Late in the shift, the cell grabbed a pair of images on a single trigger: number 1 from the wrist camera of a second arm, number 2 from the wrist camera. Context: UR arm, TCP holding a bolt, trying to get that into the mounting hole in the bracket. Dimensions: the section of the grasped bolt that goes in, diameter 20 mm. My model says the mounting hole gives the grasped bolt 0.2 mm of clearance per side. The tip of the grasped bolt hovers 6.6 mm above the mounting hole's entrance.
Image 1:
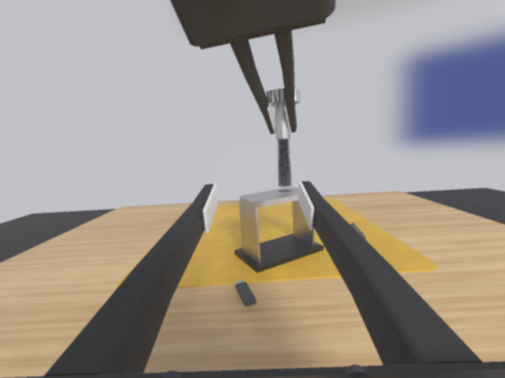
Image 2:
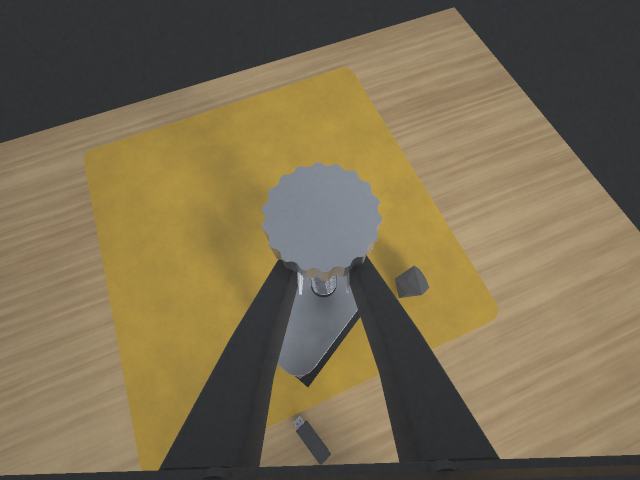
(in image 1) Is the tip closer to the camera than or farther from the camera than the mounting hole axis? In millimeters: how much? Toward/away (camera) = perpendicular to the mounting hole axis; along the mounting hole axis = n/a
0 mm
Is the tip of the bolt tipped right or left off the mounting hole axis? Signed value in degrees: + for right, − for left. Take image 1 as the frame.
0
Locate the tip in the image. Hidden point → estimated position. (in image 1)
(285, 186)
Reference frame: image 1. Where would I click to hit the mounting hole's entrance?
(285, 190)
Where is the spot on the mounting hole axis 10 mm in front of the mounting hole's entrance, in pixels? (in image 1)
(284, 183)
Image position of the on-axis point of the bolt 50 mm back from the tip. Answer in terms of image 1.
(283, 149)
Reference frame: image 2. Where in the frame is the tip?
(323, 282)
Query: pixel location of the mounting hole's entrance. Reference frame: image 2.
(323, 284)
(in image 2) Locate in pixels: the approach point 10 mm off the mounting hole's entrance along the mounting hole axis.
(323, 281)
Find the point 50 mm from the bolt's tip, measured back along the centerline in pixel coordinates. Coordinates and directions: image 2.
(323, 264)
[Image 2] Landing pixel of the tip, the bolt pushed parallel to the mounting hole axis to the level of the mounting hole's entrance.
(323, 284)
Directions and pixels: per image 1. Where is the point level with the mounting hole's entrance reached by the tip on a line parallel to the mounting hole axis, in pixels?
(285, 190)
